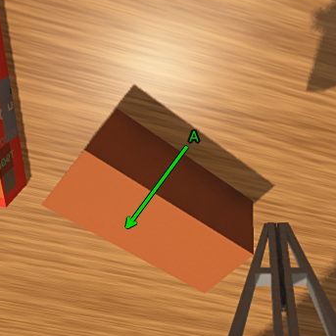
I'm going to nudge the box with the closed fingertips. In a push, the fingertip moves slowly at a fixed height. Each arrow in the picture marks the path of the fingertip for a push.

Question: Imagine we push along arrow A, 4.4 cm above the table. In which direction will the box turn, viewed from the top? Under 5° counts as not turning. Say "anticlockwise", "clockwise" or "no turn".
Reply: anticlockwise
